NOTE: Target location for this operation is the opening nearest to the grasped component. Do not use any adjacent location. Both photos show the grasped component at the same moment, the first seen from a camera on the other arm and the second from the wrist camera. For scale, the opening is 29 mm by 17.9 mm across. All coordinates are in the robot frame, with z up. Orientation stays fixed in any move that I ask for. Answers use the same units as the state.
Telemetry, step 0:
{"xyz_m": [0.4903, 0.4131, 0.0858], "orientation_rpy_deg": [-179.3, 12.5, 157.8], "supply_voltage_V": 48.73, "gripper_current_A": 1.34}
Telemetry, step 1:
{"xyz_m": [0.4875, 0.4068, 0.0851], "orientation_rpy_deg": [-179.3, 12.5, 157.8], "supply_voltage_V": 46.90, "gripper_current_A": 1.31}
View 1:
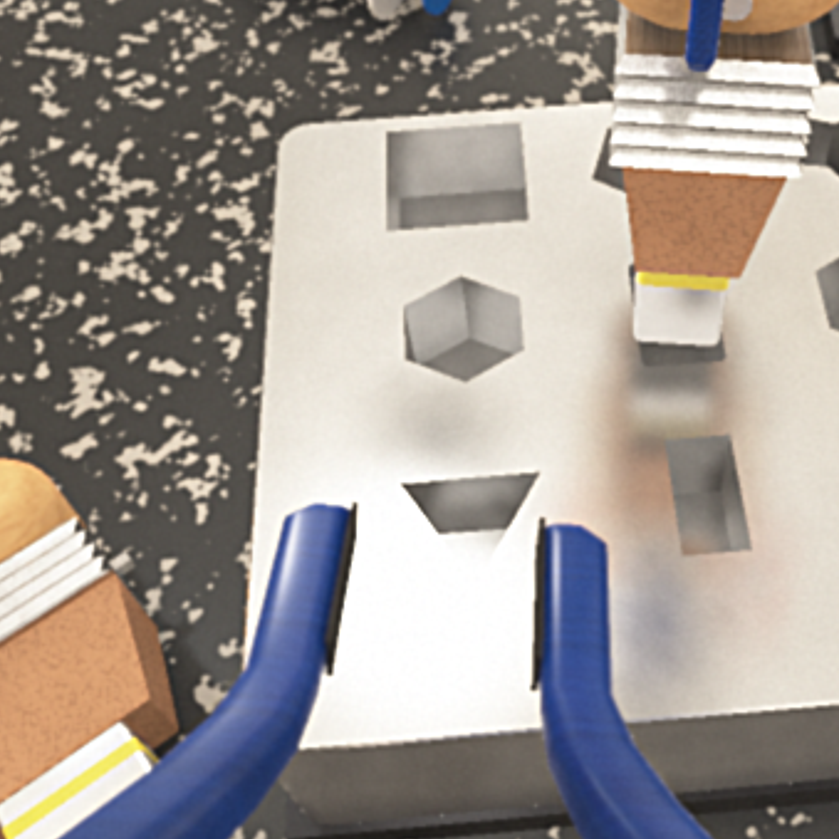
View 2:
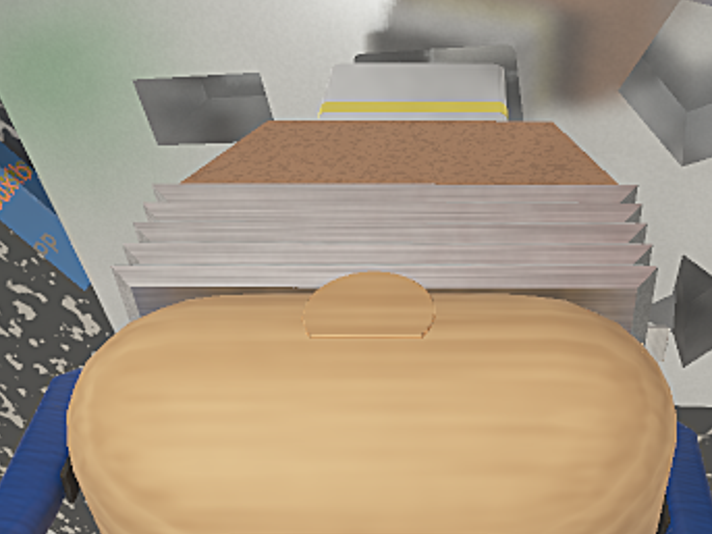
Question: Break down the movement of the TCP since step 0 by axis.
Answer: [-0.0028, -0.0063, -0.0007]
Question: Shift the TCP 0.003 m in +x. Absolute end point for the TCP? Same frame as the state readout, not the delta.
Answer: [0.4905, 0.4068, 0.0851]
